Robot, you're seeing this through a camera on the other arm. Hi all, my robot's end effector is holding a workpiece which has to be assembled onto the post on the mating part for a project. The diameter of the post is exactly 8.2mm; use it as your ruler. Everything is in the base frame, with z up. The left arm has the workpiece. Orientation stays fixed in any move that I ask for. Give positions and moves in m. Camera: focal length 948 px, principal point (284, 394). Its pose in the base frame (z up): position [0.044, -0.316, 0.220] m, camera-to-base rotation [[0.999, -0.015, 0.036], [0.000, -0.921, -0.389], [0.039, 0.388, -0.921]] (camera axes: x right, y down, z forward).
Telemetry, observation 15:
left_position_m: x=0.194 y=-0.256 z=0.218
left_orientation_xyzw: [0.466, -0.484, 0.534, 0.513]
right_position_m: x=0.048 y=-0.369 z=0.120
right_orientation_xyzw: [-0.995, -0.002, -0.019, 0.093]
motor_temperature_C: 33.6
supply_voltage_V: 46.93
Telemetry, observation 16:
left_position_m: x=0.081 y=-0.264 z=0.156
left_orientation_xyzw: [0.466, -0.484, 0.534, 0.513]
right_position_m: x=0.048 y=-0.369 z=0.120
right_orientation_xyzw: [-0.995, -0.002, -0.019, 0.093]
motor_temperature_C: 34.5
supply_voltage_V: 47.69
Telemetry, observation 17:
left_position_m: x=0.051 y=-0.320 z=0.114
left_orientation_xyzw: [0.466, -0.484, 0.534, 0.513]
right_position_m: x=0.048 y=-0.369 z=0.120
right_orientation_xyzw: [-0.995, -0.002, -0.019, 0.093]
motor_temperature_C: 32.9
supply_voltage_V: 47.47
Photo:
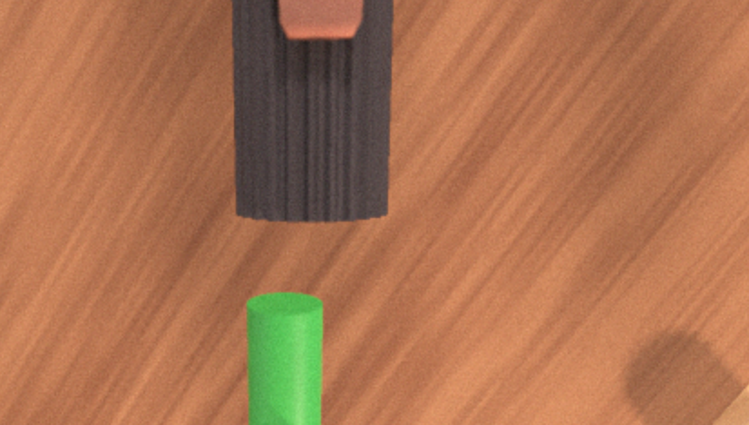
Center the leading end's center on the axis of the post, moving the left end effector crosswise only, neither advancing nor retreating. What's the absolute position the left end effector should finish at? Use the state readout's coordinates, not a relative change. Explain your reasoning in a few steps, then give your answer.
Now at x=0.051 y=-0.320 z=0.114
Move by x=-0.003 y=0.000 z=0.007
x: 0.051 - 0.003 = 0.048
y: -0.320 + 0.000 = -0.320
z: 0.114 + 0.007 = 0.121
So: x=0.048 y=-0.320 z=0.121
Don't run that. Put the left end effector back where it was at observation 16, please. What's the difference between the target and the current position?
x=0.030 y=0.056 z=0.042
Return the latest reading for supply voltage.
47.47 V
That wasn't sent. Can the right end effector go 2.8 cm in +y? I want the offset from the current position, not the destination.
x=0.000 y=0.028 z=0.000
